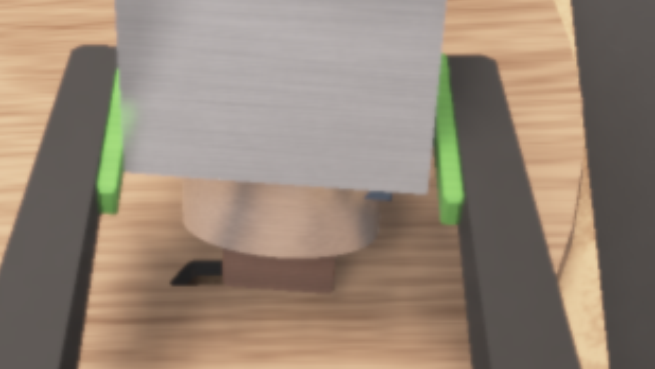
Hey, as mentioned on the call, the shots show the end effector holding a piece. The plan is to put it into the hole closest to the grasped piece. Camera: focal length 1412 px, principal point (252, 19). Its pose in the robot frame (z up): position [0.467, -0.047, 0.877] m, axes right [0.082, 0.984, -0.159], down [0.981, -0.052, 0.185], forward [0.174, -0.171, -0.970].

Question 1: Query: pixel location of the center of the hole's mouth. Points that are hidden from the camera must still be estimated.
(225, 272)

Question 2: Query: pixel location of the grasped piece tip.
(278, 280)

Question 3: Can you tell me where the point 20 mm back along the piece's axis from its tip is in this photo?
(281, 165)

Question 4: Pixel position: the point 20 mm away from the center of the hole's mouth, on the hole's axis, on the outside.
(197, 177)

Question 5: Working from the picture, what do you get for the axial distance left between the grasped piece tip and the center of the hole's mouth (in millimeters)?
4

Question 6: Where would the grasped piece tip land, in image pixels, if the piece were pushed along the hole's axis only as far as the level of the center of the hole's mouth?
(283, 297)

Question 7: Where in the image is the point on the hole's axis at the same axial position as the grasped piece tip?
(220, 255)

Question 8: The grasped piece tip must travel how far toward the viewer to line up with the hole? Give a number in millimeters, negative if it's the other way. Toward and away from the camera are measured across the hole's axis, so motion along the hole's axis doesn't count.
-6

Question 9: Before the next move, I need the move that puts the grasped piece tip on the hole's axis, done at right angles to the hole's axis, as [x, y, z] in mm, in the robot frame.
[-2.3, -7.9, -3.3]

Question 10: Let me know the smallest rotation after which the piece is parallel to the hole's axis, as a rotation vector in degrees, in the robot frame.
[5, 8, 7]

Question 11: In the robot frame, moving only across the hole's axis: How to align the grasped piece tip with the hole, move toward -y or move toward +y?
-y

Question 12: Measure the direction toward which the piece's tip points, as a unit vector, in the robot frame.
[0.88, -0.15, -0.45]

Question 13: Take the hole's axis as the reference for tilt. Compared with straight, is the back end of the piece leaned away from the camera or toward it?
Away from the camera

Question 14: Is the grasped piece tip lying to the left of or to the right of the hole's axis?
right

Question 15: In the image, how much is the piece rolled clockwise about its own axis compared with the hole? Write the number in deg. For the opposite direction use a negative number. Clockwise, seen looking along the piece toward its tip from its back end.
0.0

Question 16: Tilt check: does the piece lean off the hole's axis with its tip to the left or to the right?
left

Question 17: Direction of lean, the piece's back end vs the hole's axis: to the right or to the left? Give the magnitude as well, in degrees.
10.7° right
